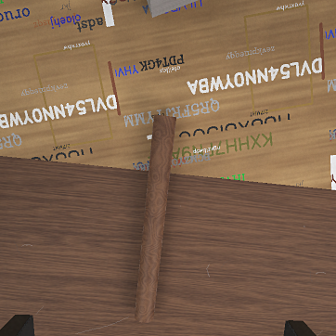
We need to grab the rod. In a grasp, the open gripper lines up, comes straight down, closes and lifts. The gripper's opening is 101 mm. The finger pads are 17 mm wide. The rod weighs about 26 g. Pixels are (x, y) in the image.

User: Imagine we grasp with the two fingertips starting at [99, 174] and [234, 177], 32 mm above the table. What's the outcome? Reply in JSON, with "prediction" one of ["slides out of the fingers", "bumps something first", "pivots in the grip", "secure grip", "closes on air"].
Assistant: {"prediction": "closes on air"}
